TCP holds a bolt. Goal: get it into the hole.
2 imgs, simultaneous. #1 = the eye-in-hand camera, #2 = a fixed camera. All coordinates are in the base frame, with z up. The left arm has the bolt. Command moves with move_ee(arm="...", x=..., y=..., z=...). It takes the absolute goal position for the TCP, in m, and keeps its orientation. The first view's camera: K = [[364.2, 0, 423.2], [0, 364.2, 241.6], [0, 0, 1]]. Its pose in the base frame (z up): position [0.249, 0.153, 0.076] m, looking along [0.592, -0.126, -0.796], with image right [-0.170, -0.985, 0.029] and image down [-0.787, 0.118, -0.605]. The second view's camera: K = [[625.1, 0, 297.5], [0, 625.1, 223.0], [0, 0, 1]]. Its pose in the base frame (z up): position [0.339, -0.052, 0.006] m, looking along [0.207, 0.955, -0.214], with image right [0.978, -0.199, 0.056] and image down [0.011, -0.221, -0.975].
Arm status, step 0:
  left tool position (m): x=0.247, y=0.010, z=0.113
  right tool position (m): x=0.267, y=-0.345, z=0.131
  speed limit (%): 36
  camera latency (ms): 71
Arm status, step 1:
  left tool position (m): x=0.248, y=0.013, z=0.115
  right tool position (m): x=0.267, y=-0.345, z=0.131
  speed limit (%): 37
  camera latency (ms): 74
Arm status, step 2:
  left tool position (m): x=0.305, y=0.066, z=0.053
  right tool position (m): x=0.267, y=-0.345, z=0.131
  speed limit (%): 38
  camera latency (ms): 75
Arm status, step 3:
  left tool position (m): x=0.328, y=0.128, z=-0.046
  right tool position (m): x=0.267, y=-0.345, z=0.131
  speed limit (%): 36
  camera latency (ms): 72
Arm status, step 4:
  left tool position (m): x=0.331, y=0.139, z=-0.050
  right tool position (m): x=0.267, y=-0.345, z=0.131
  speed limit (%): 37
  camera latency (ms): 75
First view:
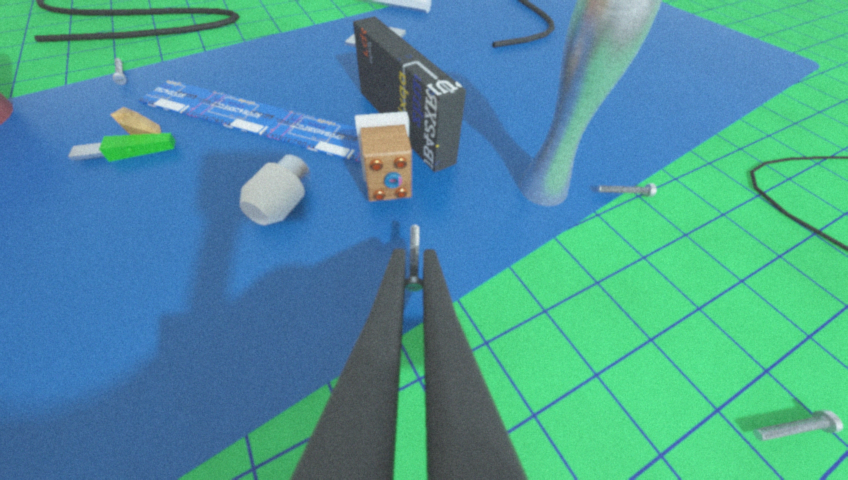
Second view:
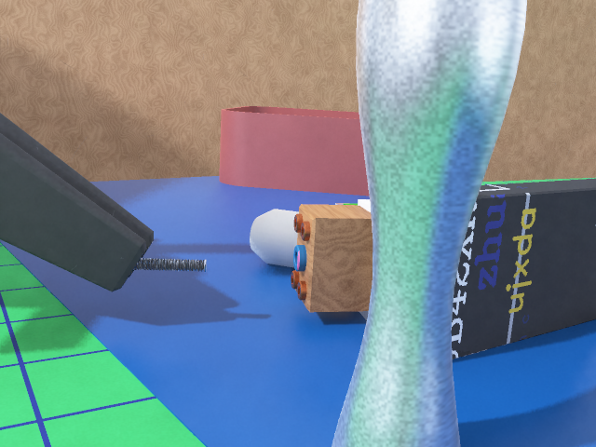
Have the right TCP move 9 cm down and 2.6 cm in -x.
move_ee(arm="right", x=0.241, y=-0.345, z=0.041)
